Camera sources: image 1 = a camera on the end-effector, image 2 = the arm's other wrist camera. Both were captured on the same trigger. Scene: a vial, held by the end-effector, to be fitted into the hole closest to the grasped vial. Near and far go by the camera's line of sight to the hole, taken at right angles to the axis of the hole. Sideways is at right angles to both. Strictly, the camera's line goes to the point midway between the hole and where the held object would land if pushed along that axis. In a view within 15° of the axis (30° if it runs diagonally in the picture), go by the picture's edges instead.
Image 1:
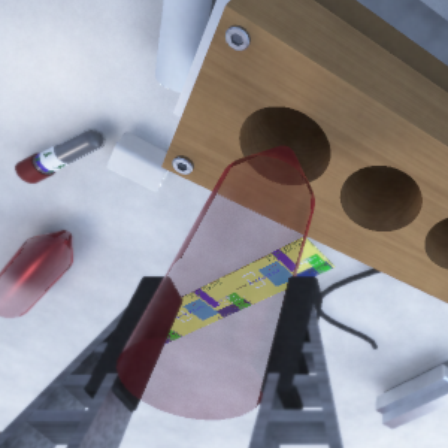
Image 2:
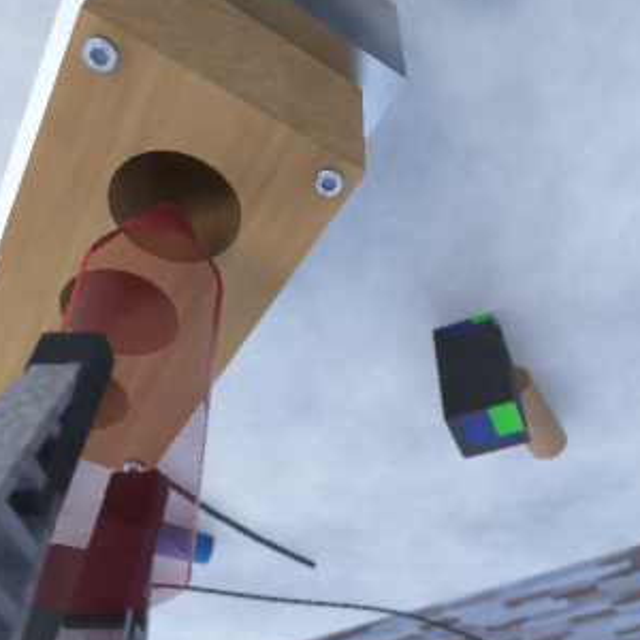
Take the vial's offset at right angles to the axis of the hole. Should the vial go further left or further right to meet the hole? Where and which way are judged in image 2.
right
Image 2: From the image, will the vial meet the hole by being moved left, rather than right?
No
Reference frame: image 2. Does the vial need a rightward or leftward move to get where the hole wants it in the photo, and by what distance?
Rightward, 1 mm
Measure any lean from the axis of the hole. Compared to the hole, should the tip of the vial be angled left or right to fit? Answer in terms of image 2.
Right.
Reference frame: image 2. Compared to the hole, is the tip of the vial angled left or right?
Left.
